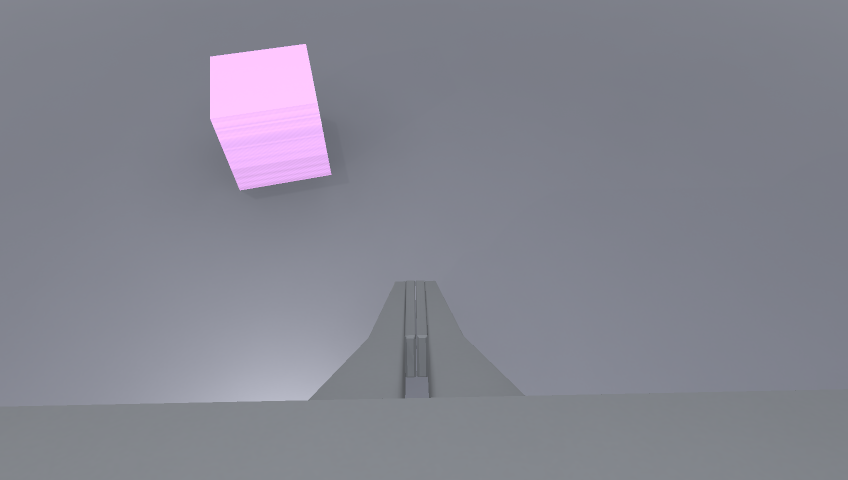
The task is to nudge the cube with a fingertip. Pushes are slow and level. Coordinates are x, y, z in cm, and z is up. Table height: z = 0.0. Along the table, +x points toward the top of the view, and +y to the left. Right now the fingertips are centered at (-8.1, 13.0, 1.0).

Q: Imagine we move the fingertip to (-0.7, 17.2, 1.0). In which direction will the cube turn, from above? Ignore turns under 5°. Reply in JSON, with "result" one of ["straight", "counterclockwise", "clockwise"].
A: {"result": "counterclockwise"}
